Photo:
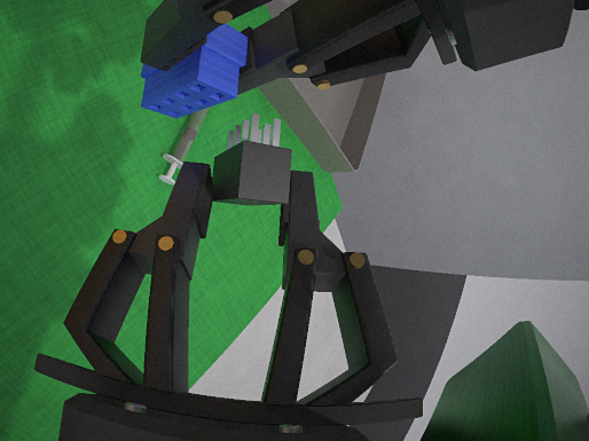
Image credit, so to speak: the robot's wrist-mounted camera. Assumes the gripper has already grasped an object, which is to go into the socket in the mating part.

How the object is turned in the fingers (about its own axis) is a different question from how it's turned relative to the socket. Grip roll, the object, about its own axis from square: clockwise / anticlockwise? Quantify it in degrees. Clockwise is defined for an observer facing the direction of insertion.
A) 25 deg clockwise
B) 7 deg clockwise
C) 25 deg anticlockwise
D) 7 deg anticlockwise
A
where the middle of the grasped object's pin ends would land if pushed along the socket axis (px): (252, 118)
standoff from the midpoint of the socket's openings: 2.6 mm

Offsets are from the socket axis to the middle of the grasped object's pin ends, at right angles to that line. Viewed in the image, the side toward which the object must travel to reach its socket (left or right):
Left

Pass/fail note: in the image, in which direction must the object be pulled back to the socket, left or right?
Left
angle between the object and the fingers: 30 deg

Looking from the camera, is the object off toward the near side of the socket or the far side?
Far side

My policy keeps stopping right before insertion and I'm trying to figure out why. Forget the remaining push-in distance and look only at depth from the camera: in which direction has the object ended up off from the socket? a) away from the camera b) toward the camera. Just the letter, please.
a
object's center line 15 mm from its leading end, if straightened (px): (250, 165)
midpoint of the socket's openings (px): (185, 102)
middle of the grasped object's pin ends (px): (252, 125)

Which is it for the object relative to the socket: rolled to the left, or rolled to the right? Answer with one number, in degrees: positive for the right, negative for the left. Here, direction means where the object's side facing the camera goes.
-26

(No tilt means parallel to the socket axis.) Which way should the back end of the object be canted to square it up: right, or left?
It should be canted right.

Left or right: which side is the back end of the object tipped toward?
Left
